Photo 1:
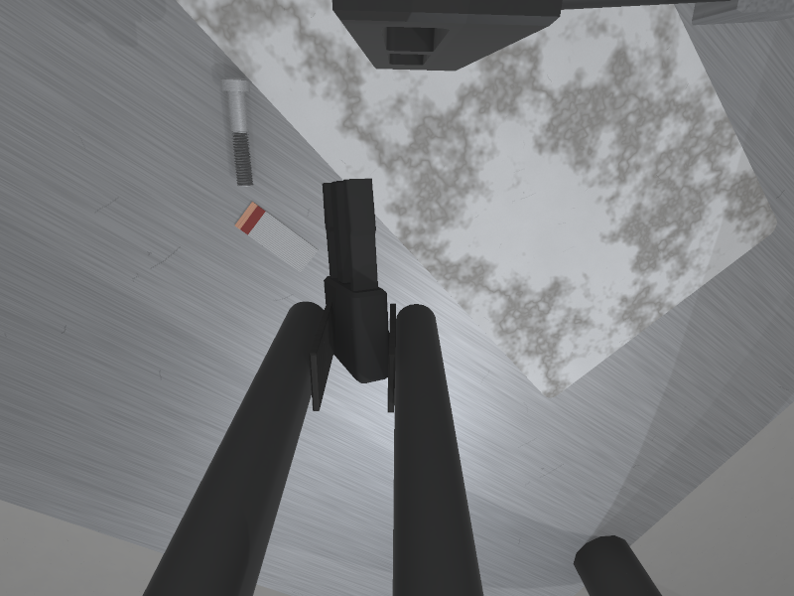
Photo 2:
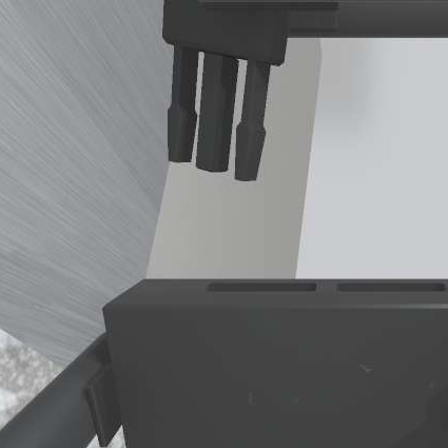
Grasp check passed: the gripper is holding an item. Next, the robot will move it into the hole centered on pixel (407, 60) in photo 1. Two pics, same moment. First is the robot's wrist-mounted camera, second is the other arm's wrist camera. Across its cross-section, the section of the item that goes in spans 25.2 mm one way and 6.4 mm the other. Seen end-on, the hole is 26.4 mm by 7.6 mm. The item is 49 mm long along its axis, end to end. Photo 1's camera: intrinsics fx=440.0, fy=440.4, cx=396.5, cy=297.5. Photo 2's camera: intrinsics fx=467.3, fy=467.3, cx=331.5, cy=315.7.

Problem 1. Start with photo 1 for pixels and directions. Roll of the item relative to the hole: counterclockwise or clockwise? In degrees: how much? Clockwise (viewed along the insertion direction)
clockwise, 23°
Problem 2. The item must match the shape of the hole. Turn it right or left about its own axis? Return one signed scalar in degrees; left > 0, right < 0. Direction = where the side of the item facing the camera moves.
23
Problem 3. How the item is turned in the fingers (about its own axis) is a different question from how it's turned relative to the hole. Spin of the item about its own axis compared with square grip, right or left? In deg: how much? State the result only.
right, 23°
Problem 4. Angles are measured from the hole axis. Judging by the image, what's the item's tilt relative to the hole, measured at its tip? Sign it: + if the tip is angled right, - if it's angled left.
-4°
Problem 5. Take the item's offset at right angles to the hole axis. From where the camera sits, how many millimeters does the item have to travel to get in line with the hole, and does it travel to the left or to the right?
14 mm, to the right
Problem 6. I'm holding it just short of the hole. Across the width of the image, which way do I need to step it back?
To the right.
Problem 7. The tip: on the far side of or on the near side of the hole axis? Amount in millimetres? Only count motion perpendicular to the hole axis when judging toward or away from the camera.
far side, 14 mm
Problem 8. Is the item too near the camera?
No
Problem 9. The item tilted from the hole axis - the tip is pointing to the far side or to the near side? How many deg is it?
far side, 11°
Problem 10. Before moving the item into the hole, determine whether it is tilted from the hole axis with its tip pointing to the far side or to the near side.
far side
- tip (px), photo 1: (345, 181)
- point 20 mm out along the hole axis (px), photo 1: (404, 163)
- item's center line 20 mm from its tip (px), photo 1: (350, 259)
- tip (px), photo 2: (211, 170)
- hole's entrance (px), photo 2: (261, 286)
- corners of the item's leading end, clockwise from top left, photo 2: (167, 160), (184, 160), (257, 180), (242, 181)
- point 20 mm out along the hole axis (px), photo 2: (257, 201)
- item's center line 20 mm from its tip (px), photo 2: (219, 83)
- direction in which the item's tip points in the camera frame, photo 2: [-0.19, 0.90, 0.39]
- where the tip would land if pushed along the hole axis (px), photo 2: (220, 272)
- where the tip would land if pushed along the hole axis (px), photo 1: (342, 63)
